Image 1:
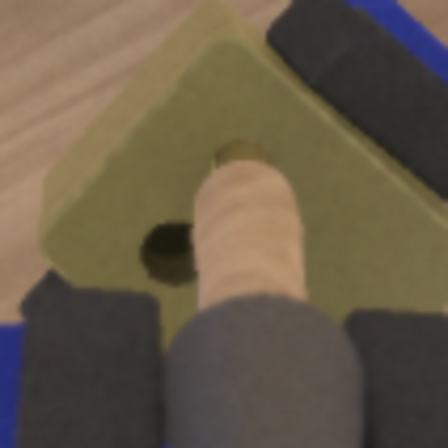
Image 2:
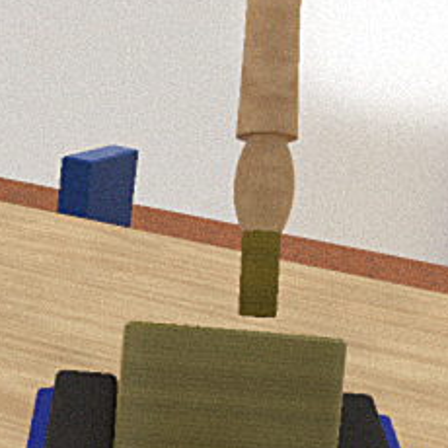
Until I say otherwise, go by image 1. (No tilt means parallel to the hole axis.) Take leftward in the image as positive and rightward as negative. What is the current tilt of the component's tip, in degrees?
-3°
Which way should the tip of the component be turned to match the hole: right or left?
Left
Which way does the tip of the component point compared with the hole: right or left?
Right
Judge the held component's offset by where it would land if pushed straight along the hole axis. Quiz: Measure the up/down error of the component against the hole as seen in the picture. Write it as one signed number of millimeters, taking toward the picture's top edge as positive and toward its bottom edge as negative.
+6.4 mm
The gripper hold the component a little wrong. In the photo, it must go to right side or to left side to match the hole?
Left side
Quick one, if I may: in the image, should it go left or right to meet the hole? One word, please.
left
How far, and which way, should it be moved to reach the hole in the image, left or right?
4.4 mm left
